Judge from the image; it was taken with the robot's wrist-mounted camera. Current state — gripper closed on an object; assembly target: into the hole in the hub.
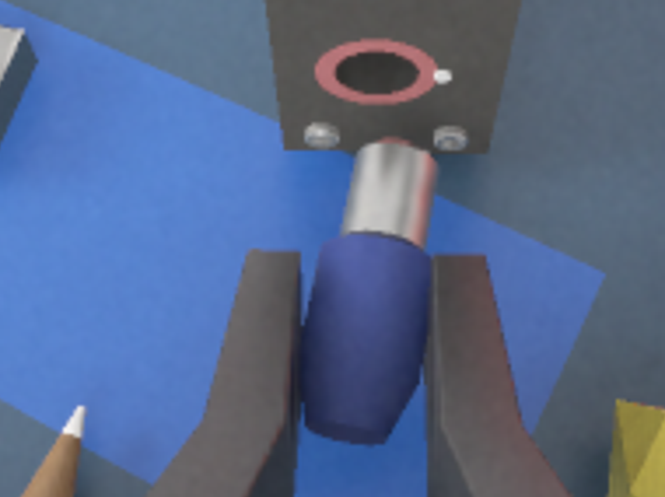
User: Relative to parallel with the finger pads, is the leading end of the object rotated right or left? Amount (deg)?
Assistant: 9 degrees right

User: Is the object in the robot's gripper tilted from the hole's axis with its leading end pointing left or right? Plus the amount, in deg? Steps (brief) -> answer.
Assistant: Leading end at (399, 152)
30 mm back along its center line: (353, 395)
If it were straight, that would be at (397, 399)
The difference has a component of 44.2 px left
At about 9.21 px/mm, that's 44.2 / 9.21 = 4.8 mm
Its tail end leans asin(4.8 / 30) = 9° that way, so its leading end points right
So: 9 degrees right
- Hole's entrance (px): (376, 73)
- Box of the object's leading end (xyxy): [370, 138, 428, 166]
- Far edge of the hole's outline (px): (376, 94)
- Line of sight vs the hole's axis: 59 degrees
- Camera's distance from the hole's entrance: 13.7 cm
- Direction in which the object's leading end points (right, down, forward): [0.18, -0.91, 0.38]
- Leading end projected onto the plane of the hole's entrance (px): (400, 82)
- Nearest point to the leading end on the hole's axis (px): (375, 144)
